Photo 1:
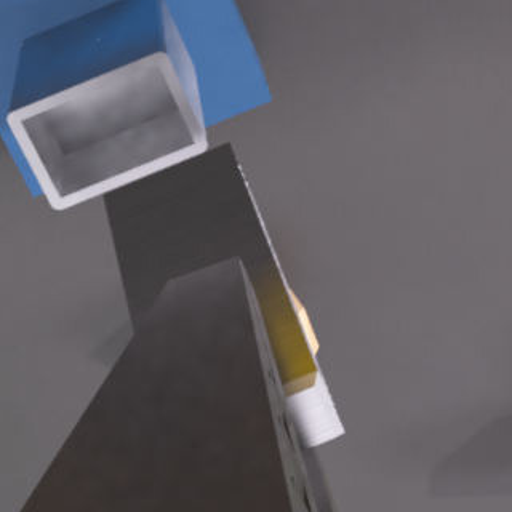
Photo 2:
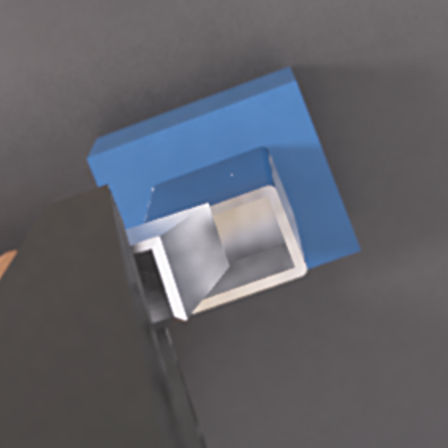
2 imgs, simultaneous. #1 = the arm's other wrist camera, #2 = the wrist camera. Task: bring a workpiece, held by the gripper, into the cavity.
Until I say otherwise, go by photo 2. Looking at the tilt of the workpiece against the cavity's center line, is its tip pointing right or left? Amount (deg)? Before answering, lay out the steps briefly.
Tip at (166, 250)
10 mm back along its center line: (151, 262)
If it were straight, that would be at (162, 277)
The difference has a component of 11.6 px left
At about 8.61 px/mm, that's 11.6 / 8.61 = 1.3 mm
Its back end leans asin(1.3 / 10) = 7° that way, so its tip points right
Answer: Right, 7 degrees

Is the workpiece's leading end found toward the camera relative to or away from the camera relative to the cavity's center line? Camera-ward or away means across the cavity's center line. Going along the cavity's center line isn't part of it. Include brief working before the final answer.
Photo 2: tip at (166, 250), cavity at (223, 252)
Photo 1: tip at (178, 192), cavity at (108, 132)
Let g be the gap along the axis, d the offset away from photo 2's camera, and s the offset to the right in photo 2
s ≈ -7.3 mm
In photo 2 it looks -0.2 mm out along the axis: 0.3 g + 0.95 d + 0.08 s = -0.2
In photo 1 it looks 6.3 mm out along the axis: 0.4 g - 0.92 d - 0.02 s = 6.3
Solving: g = 9.5 mm, d = -2.6 mm
Answer: Toward

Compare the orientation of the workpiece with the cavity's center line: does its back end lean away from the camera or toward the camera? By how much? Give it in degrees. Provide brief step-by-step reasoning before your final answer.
Tip at (166, 250)
10 mm back along its center line: (151, 262)
If it were straight, that would be at (162, 277)
The difference has a component of 13.3 px toward the camera
At about 8.3 px/mm, that's 13.3 / 8.3 = 1.6 mm
Its back end leans asin(1.6 / 10) = 9° that way, so its tip points away from the camera
Answer: Toward, 9 degrees

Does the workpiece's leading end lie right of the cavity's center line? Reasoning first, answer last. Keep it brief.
Tip at (166, 250), cavity at (223, 252)
Gap along the axis ≈ 9.5 mm
Pushed straight in, it lands at (169, 228)
Its miss has a component of 55.3 px left
Scale that way ≈ 7.54 px/mm
Offset = 55.3 / 7.54 = 7.3 mm
Answer: No

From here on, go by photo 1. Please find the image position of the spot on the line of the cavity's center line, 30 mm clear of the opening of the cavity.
(108, 265)

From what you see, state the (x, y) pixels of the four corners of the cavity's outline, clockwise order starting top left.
(20, 121), (158, 64), (195, 143), (60, 198)

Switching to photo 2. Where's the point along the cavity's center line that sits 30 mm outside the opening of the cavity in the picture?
(224, 339)

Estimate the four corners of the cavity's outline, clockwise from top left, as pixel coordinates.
(151, 237), (267, 196), (295, 267), (180, 308)

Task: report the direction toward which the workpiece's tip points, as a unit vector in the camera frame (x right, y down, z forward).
[0.22, 0.04, 0.98]

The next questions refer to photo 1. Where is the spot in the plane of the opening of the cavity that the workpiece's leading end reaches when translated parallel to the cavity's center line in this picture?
(173, 155)
